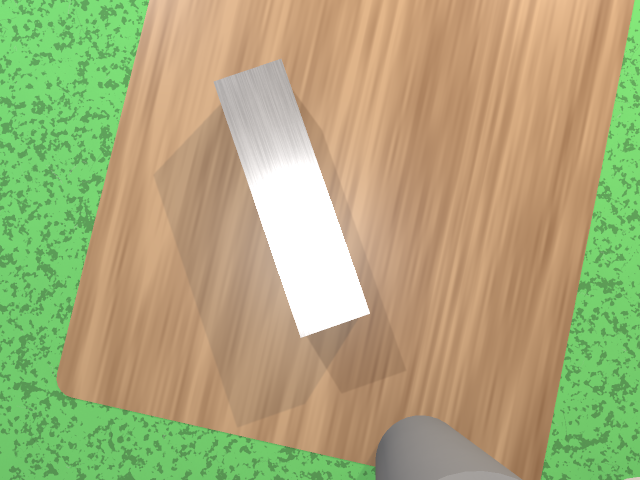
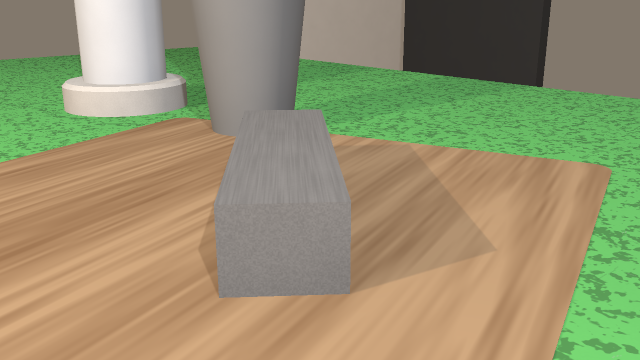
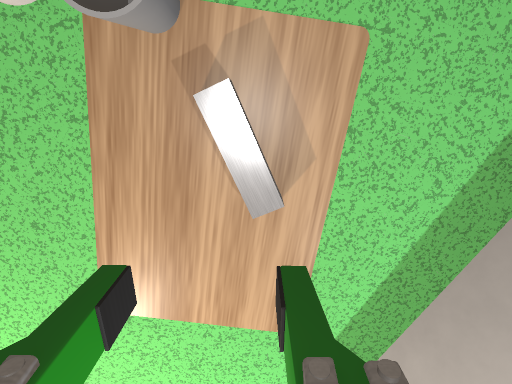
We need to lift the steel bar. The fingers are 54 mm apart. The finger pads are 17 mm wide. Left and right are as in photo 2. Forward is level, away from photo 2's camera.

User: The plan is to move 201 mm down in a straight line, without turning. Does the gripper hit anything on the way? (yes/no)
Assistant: yes
